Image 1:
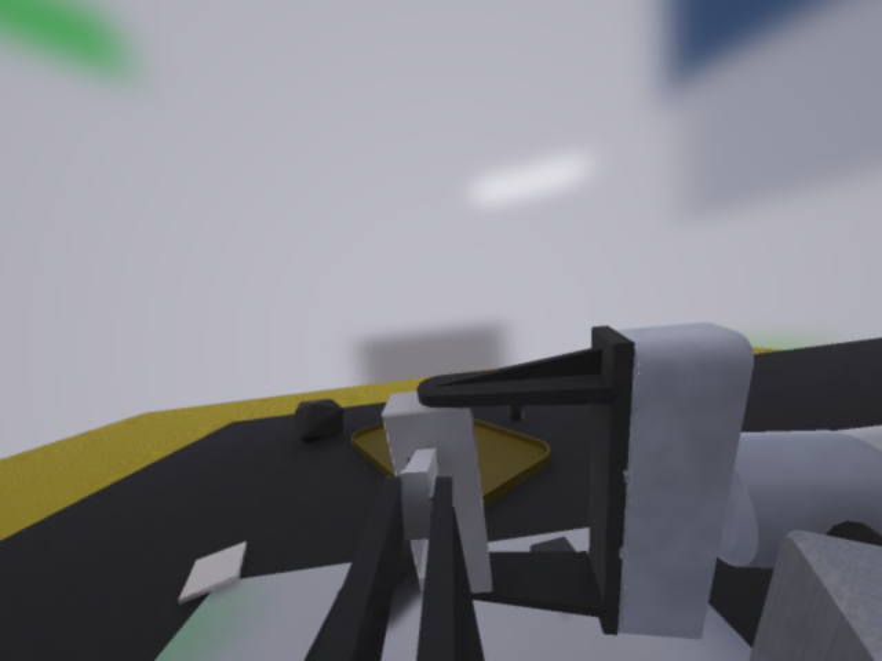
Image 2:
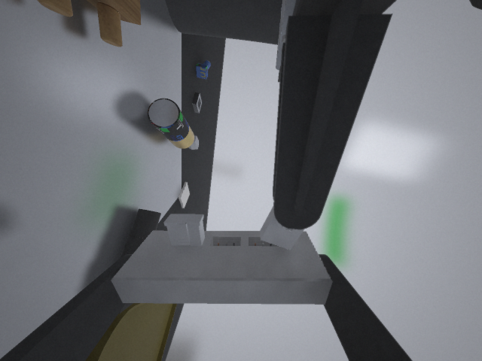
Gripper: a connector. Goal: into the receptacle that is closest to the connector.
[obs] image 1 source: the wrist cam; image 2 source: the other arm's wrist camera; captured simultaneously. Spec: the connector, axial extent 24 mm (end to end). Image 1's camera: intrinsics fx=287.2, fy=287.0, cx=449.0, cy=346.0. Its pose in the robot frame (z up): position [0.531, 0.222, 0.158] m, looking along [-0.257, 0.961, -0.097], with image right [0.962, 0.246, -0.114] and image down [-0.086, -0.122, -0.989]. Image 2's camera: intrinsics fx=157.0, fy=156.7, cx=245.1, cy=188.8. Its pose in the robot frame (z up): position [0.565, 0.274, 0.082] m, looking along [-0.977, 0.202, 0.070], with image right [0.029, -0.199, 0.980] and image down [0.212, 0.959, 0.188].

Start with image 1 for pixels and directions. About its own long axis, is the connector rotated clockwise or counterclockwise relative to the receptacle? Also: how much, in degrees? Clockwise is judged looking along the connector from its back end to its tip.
2 degrees clockwise
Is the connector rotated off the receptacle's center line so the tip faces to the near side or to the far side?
Far side
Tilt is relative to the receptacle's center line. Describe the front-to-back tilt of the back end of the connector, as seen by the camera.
Leaning toward the camera
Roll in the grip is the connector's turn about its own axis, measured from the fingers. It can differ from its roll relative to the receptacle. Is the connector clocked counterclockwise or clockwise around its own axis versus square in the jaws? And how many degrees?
5 degrees counterclockwise
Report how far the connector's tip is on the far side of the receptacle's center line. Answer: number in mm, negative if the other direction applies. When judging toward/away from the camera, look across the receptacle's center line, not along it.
-6
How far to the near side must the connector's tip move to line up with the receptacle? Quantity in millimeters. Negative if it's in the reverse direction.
-6
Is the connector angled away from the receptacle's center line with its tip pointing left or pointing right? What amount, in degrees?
6 degrees right
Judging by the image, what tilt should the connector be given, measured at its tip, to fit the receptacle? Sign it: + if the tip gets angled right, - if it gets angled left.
-6°
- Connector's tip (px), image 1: (428, 471)
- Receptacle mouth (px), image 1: (419, 475)
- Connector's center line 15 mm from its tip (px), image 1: (421, 490)
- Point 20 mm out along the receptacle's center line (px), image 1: (411, 523)
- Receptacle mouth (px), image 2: (263, 241)
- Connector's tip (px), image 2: (274, 240)
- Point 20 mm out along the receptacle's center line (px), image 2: (265, 209)
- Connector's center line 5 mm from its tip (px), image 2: (278, 233)
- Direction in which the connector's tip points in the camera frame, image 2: [-0.36, 0.85, 0.38]
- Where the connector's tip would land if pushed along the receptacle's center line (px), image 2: (273, 247)
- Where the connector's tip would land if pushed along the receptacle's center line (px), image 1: (429, 462)
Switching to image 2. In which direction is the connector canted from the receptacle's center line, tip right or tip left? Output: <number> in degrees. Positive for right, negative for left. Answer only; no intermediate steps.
-21
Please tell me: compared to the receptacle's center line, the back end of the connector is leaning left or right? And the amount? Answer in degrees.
21 degrees right
